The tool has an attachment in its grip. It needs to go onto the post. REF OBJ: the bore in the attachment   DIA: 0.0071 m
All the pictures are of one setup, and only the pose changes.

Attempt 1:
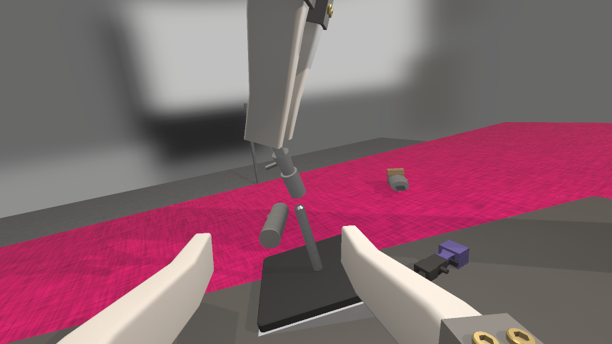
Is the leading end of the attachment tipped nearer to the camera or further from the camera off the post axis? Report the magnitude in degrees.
18° further
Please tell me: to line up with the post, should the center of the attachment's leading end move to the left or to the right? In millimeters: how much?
2.3 mm left
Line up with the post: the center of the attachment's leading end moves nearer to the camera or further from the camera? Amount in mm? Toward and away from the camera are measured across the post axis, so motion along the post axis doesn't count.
6.9 mm nearer
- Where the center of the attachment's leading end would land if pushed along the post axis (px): (300, 200)
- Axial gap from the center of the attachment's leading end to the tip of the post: 5.5 mm

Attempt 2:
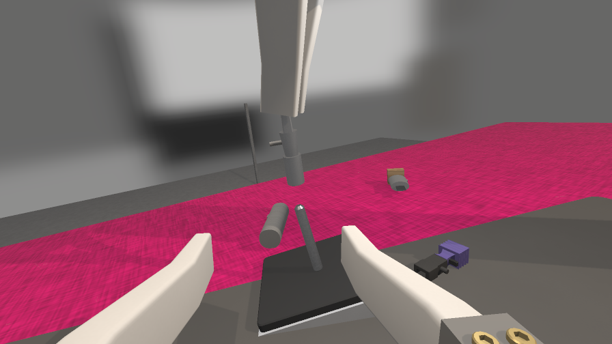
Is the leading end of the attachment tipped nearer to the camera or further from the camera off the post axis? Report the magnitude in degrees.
6° further
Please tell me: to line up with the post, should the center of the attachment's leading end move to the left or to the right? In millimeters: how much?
2.9 mm left
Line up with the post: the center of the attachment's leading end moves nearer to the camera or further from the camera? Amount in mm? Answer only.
1.1 mm further
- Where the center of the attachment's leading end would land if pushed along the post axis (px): (302, 204)
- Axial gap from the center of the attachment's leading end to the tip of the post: 15.5 mm

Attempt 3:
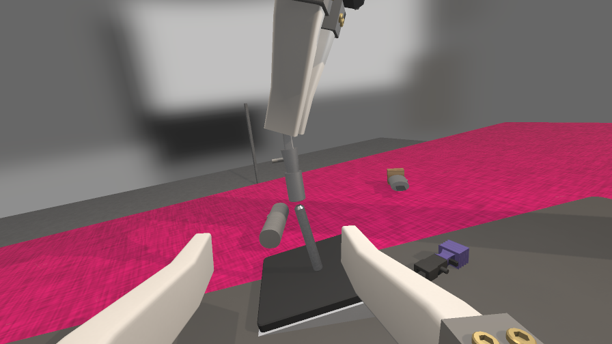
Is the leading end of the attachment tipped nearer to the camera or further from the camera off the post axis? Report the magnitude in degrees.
4° nearer
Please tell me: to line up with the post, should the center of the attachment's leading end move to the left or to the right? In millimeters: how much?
0.5 mm left
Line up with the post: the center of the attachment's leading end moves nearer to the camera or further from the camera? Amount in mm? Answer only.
1.1 mm nearer
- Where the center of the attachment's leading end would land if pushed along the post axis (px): (298, 204)
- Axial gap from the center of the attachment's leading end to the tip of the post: 3.8 mm
